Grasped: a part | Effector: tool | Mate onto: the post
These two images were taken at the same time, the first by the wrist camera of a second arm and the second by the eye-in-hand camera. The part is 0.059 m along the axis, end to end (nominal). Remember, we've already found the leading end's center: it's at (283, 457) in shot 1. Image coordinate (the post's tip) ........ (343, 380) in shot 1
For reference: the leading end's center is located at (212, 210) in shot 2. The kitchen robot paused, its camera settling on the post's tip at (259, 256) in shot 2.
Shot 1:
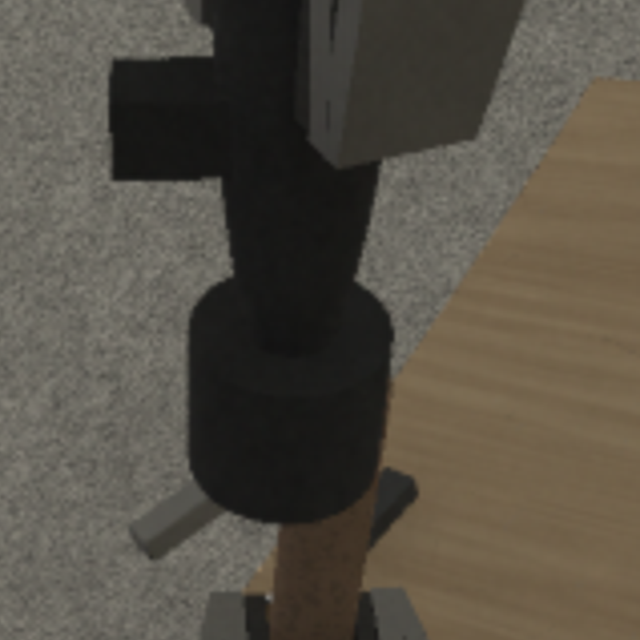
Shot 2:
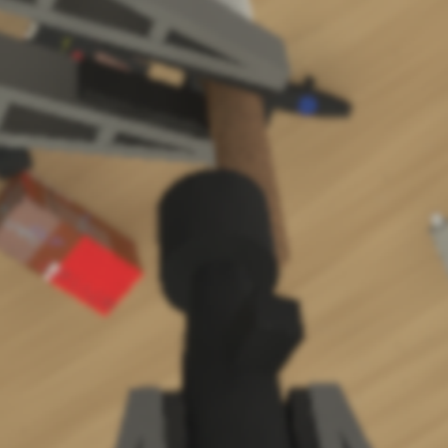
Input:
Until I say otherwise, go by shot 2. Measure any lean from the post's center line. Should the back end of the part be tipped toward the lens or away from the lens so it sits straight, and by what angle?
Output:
Away from the lens, 2°
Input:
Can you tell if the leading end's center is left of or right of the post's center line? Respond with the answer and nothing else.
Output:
left
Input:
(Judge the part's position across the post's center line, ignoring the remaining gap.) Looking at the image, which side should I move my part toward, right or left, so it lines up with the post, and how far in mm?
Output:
Right, 5 mm
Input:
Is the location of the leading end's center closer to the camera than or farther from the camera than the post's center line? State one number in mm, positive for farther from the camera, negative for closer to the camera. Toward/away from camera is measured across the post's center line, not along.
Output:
-9
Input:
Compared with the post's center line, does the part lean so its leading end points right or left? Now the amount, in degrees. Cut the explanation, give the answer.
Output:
1° right
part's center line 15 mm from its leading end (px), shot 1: (292, 297)
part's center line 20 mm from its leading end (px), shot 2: (224, 325)
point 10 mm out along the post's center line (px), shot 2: (268, 313)
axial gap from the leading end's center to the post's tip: 0 mm
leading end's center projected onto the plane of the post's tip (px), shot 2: (212, 208)
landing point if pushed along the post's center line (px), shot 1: (282, 461)
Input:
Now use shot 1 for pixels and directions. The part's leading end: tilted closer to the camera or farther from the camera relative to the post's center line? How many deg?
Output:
2° farther
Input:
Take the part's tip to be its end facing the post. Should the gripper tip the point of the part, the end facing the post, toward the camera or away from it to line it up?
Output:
Toward the camera
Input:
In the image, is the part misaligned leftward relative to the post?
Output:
Yes
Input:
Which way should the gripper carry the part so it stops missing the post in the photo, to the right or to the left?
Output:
It should carry it to the right.
